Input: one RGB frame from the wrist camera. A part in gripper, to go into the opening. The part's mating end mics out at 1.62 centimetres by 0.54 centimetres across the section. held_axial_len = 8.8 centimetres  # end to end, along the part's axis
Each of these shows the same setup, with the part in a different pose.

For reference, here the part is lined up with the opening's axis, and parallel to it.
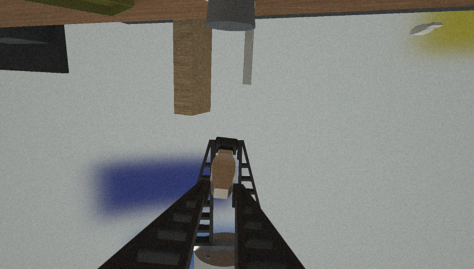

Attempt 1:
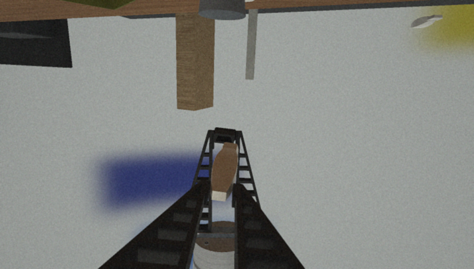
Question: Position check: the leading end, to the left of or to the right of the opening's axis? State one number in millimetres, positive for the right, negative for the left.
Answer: 7.3
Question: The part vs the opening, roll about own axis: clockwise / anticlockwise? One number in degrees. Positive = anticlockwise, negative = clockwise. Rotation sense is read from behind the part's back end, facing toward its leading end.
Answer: 0
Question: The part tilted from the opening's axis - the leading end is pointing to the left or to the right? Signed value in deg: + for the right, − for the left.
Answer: 3
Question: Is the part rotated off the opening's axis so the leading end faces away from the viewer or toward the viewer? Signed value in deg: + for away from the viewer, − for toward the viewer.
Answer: -5
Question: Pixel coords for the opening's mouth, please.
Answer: [224, 139]
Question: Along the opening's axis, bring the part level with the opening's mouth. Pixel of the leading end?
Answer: [231, 139]

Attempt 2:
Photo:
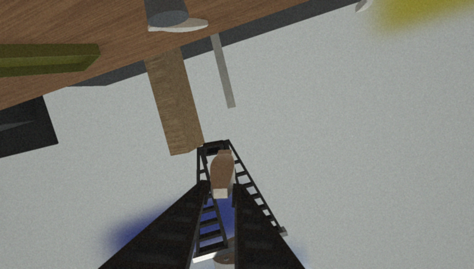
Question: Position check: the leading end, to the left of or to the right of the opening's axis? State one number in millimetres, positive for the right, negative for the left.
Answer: 11.6
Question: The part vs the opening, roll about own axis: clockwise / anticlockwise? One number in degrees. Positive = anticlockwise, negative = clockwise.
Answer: -7
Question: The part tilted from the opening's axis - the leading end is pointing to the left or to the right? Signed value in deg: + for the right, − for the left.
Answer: 3
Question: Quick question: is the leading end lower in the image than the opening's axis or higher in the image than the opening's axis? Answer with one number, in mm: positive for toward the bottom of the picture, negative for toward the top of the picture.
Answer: -2.7
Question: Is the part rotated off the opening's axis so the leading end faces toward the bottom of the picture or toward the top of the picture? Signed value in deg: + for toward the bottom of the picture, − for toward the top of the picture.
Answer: -6
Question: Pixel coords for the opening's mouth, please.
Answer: [213, 150]
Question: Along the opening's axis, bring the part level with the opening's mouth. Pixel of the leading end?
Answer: [224, 147]

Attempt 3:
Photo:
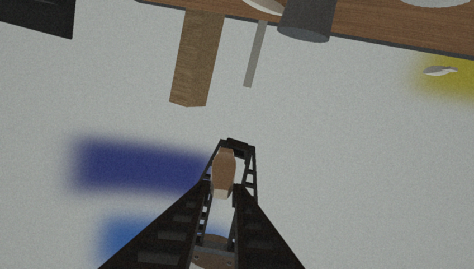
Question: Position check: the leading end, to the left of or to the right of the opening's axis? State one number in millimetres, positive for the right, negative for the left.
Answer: -10.3
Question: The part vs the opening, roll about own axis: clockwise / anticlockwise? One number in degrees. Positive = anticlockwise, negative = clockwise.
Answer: 11
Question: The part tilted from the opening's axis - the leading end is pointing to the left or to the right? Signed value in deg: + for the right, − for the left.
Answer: 0
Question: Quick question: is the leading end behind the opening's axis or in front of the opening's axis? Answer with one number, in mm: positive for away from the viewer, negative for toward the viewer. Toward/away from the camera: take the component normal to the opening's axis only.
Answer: -2.5
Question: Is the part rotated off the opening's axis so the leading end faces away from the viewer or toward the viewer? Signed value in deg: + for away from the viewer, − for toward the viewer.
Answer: -1
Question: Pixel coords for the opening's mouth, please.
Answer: [236, 152]
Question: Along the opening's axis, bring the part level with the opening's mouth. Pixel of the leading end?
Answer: [226, 149]

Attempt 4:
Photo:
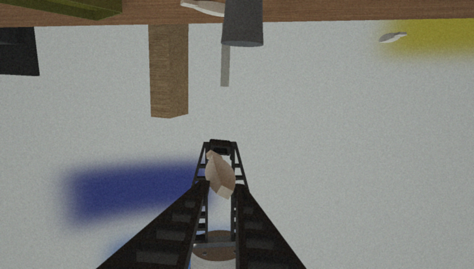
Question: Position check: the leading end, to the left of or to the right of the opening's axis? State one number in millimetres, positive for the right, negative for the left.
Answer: -6.2
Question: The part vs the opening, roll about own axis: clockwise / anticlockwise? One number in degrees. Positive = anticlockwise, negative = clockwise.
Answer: -25
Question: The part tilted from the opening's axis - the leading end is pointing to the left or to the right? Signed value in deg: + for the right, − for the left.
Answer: -3
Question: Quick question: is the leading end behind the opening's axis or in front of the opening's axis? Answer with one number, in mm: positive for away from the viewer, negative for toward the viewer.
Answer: -3.8
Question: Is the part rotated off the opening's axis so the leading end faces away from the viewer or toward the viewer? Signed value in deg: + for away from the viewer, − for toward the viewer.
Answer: 1
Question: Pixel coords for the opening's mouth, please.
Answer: [220, 150]
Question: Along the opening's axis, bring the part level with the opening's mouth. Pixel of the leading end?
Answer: [214, 147]

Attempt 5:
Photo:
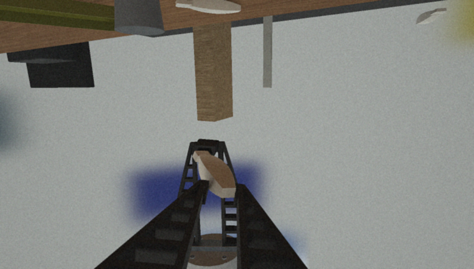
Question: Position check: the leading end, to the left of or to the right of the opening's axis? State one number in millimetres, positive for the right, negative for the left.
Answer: 0.2
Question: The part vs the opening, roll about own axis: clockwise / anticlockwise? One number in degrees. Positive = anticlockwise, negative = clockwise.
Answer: -4
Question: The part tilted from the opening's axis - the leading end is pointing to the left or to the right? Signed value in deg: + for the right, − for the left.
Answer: -24
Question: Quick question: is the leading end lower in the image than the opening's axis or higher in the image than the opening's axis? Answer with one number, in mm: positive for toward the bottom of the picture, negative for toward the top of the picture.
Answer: -2.8
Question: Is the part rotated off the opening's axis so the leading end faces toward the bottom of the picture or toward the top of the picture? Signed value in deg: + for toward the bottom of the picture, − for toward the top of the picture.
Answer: -1
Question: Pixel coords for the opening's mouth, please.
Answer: [204, 150]
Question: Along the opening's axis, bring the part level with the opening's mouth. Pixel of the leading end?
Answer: [204, 147]

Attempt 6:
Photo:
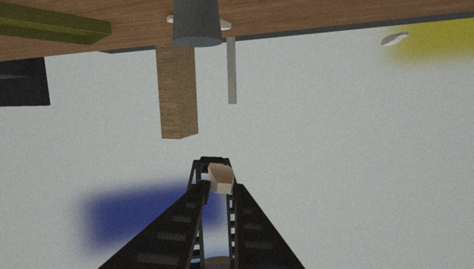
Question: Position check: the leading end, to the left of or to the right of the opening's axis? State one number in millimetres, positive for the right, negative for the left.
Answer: 5.0
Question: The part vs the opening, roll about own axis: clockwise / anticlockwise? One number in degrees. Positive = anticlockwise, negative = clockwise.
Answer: -4
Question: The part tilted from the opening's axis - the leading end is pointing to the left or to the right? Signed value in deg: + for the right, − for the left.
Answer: -4
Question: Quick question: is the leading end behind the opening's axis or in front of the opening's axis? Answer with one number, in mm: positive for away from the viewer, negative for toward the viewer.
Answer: -3.8
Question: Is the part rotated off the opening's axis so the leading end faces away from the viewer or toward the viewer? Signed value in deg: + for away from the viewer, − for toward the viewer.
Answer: 7
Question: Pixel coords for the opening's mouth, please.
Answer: [210, 168]
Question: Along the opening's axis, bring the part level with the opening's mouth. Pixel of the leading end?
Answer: [216, 165]

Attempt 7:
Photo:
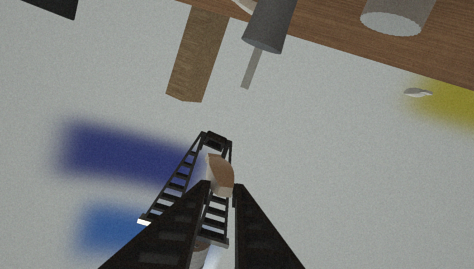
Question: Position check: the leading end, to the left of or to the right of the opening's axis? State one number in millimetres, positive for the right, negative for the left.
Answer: 2.5
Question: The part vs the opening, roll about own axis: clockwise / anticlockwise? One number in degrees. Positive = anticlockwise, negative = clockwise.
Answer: 14
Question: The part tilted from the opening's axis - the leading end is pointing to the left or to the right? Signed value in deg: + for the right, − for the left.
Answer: -8
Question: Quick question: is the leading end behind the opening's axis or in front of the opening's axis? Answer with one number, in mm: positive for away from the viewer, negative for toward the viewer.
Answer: 3.7
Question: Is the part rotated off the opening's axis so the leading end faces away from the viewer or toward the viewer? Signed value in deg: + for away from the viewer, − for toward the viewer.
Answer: 5
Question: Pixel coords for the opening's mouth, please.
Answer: [214, 144]
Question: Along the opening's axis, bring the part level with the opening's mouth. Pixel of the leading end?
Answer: [215, 148]
